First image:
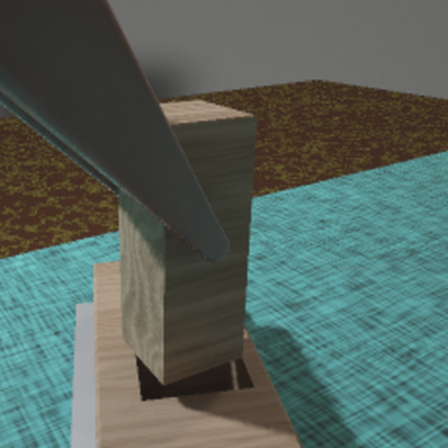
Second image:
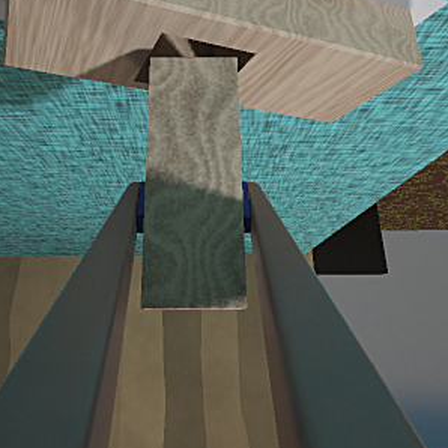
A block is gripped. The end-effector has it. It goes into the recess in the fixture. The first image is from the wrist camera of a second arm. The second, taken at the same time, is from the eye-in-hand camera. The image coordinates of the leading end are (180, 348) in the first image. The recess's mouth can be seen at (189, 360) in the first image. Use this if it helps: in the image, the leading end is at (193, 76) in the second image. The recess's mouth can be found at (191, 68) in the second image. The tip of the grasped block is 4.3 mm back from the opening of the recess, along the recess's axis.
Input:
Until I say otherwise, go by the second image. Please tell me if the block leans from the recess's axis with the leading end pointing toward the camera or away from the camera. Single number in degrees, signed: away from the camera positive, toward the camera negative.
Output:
-2

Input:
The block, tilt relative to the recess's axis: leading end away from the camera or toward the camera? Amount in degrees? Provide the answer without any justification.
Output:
2 degrees toward

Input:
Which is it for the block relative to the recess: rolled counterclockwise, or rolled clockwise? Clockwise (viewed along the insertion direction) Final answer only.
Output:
Counterclockwise

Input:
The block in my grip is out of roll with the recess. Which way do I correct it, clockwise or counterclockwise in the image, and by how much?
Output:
Clockwise, by 22°.

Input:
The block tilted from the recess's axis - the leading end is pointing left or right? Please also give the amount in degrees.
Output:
0 degrees

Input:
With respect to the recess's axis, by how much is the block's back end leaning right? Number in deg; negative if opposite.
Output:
0

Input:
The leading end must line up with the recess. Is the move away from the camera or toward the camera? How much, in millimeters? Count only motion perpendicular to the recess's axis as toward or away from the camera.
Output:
2.3 mm away

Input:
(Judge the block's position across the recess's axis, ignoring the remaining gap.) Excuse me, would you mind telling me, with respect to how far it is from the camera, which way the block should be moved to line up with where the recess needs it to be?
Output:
Farther from the camera

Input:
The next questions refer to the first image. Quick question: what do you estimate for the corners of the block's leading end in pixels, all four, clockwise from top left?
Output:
(122, 339), (194, 317), (242, 358), (163, 386)

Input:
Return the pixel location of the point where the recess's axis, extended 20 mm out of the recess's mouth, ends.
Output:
(188, 296)

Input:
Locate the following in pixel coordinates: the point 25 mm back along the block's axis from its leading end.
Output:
(182, 265)

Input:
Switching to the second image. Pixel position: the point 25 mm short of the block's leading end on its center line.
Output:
(193, 156)

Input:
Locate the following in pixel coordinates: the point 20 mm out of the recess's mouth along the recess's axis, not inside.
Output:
(192, 128)

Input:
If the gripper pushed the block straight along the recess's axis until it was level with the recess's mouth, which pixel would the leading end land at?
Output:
(193, 64)

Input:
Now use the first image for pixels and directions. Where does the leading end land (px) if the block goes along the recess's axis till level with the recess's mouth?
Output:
(181, 361)
